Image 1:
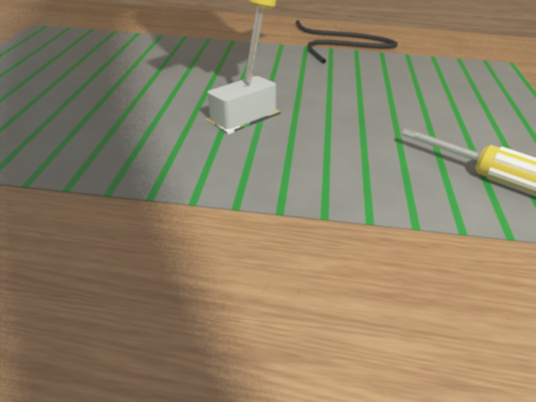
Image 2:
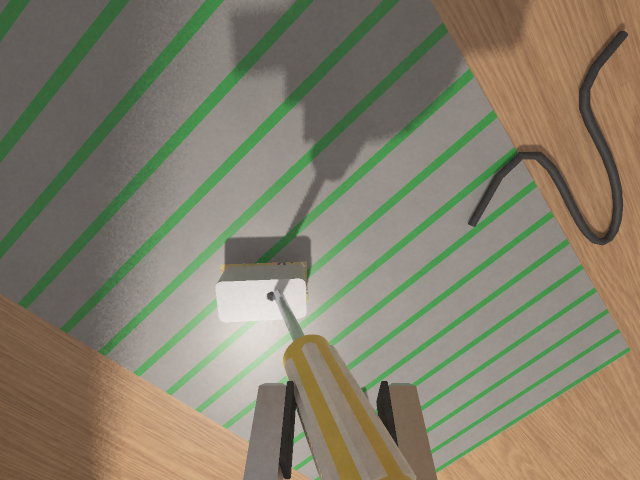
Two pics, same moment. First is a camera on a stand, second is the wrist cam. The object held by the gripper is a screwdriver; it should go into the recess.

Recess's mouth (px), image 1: (245, 85)
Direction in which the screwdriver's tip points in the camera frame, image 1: [-0.18, 0.87, 0.45]
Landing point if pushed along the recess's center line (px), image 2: (277, 293)
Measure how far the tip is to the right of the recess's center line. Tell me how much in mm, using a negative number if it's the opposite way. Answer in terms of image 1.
1.8
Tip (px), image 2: (277, 293)
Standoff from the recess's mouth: 0.7 mm
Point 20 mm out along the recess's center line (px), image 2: (269, 312)
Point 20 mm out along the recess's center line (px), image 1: (244, 61)
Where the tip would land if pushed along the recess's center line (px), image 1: (247, 83)
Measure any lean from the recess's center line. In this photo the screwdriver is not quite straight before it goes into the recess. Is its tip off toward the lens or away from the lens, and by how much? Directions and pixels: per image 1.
Toward the lens, 8°
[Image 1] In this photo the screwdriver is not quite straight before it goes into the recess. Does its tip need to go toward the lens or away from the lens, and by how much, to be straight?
Away from the lens, 8°
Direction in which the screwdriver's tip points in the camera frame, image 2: [-0.35, -0.31, 0.89]
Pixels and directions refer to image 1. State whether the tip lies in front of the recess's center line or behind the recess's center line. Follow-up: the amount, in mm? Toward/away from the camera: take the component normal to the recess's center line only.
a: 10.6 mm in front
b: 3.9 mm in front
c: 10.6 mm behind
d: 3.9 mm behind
d
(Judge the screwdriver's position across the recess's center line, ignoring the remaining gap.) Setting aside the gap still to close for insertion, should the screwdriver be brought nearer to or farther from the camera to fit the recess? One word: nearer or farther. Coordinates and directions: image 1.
nearer
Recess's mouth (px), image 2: (271, 296)
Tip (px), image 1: (247, 82)
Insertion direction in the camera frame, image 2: [-0.10, -0.31, 0.95]
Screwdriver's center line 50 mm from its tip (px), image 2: (299, 339)
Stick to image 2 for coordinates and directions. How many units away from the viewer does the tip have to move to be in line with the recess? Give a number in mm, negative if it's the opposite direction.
2.5
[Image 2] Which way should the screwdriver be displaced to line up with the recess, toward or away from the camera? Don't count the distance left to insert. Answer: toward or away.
away
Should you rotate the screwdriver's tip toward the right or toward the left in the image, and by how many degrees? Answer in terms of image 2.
Toward the right, 14°
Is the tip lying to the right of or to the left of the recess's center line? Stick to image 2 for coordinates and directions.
Right
